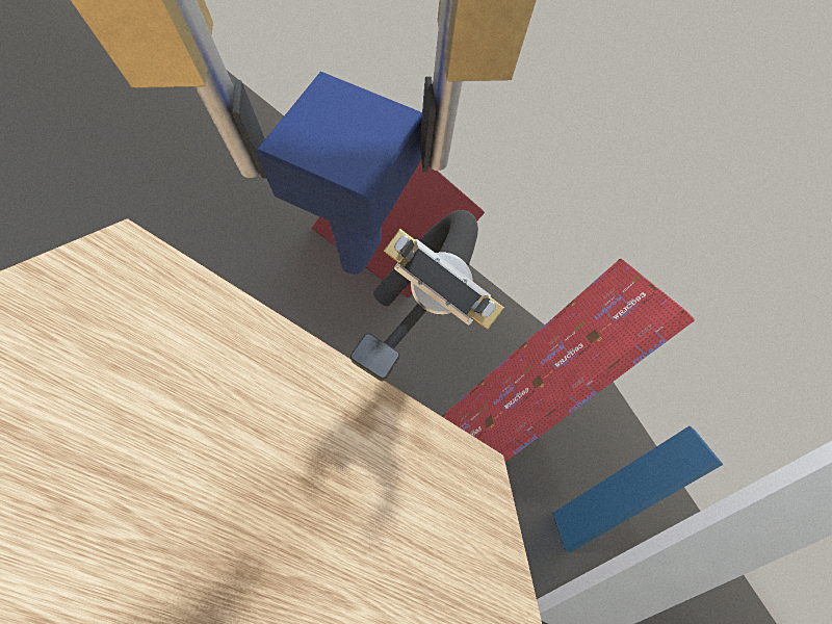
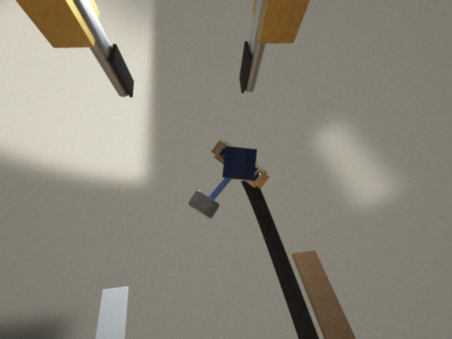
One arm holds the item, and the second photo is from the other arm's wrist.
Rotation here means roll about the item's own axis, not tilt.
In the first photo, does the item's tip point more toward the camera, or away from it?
away
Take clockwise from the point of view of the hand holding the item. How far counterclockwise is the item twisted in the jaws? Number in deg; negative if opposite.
-31
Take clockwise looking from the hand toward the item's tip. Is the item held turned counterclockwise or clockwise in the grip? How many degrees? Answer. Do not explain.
clockwise, 31°
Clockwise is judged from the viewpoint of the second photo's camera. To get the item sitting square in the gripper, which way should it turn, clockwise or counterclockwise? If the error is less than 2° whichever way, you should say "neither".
clockwise
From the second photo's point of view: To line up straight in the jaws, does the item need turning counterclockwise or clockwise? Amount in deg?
clockwise, 31°
